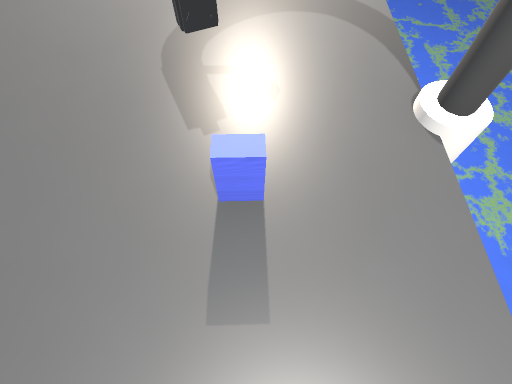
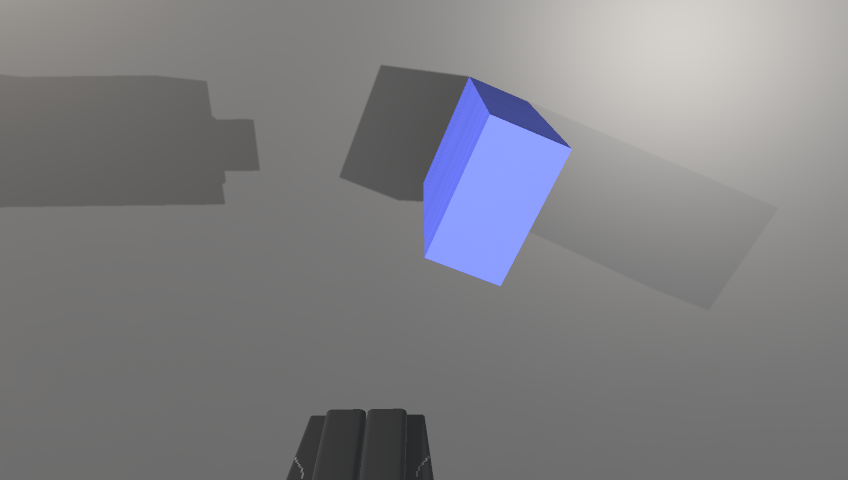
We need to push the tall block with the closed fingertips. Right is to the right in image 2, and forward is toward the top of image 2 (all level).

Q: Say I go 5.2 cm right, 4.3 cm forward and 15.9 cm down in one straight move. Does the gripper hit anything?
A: Yes
